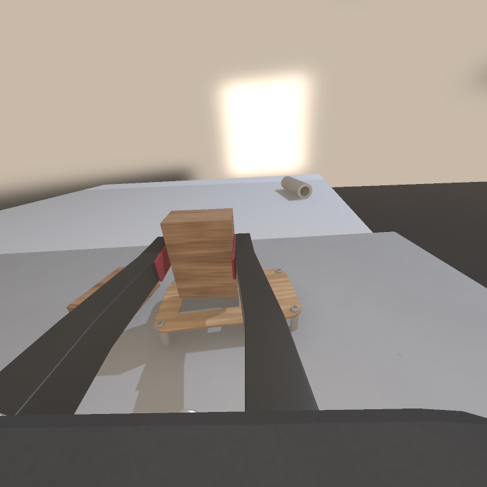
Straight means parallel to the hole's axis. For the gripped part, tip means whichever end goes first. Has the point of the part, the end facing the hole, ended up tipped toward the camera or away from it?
Away from it

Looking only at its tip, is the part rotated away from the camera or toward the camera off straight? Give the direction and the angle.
Away from the camera, 3.5°

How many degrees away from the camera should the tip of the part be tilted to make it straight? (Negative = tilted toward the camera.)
-3.5°

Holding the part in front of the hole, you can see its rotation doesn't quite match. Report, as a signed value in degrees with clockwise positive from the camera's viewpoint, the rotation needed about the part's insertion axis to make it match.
-4.8 degrees

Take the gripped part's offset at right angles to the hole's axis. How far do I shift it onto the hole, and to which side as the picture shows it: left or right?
1 mm to the left

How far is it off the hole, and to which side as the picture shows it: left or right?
1 mm to the right

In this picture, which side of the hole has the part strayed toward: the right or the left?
It has strayed toward the right.
